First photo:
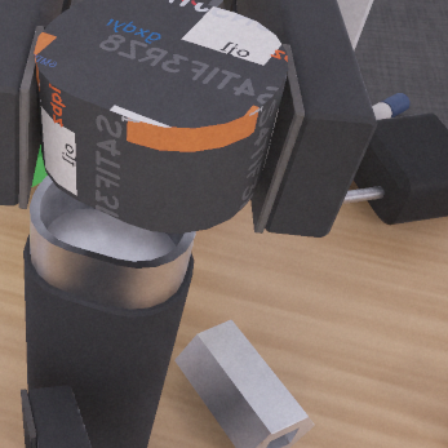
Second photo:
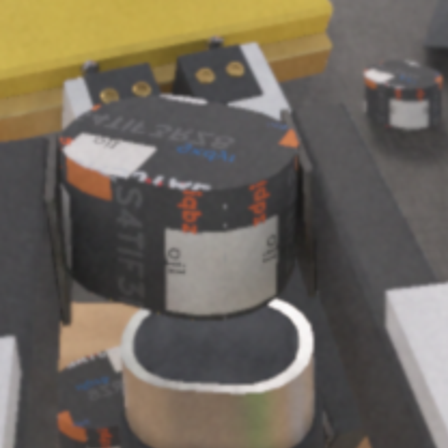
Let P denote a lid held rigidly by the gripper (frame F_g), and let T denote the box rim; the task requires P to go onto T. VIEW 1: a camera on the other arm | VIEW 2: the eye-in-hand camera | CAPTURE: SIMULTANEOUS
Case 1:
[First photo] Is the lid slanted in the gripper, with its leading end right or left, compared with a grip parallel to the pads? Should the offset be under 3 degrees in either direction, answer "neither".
right
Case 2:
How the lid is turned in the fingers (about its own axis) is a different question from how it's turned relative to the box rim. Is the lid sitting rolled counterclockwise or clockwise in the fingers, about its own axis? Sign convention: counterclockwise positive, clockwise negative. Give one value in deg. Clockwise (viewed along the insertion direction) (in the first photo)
-29
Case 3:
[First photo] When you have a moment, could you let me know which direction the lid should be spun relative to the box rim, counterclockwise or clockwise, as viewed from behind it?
Counterclockwise
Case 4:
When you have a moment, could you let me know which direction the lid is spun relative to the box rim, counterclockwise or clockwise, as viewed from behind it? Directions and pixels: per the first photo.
Clockwise
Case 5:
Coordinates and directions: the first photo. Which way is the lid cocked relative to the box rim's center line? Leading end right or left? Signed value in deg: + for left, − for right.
-3
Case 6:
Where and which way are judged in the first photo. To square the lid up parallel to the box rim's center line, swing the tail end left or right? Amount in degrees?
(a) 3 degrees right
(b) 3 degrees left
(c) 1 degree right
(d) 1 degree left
a
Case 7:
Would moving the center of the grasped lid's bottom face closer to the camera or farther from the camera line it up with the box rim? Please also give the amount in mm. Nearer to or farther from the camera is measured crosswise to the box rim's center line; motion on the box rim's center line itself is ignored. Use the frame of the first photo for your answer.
farther, 1.0 mm
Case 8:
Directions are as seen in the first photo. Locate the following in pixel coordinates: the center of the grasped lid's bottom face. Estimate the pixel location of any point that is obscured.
[148, 159]
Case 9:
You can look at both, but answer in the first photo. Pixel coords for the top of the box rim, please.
[112, 211]
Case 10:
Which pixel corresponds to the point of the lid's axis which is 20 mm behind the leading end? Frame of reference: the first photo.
[156, 56]
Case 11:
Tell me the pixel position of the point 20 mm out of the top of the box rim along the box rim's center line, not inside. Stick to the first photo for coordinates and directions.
[122, 127]
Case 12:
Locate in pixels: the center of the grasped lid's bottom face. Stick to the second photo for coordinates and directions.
[179, 258]
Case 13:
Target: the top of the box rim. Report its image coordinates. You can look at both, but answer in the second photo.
[216, 339]
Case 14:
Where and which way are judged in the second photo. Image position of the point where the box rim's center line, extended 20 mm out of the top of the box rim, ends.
[209, 228]
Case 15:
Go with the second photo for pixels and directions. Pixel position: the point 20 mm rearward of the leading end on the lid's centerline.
[178, 141]
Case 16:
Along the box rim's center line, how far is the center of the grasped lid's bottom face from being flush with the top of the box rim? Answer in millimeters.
14.6 mm
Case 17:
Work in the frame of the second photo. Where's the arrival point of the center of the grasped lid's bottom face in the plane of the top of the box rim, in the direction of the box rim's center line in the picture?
[185, 337]
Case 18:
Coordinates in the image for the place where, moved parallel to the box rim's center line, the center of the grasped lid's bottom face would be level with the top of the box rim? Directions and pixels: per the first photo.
[139, 218]
